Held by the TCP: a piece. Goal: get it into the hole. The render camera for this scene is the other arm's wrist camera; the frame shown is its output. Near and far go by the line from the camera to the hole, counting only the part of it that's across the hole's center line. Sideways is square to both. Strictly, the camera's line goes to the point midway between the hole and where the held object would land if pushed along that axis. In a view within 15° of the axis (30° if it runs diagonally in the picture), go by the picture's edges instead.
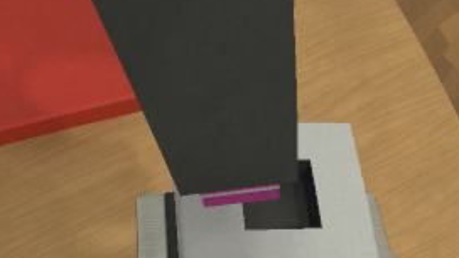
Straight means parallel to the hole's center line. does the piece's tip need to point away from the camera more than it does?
no

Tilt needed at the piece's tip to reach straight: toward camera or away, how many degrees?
Toward, 8°

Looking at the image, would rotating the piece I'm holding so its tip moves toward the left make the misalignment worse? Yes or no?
No

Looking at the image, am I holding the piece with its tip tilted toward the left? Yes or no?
No

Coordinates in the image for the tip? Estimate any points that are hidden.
(238, 170)

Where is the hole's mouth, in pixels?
(279, 193)

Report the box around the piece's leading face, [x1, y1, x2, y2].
[201, 136, 277, 207]

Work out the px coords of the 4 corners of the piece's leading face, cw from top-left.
(201, 145), (268, 136), (277, 198), (206, 207)

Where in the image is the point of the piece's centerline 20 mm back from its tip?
(227, 115)

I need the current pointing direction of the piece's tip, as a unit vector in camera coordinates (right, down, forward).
[0.27, 0.40, 0.87]

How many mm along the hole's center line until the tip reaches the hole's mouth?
7.6 mm

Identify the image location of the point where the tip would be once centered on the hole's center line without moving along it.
(287, 175)

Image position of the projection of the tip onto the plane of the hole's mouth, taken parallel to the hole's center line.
(232, 189)
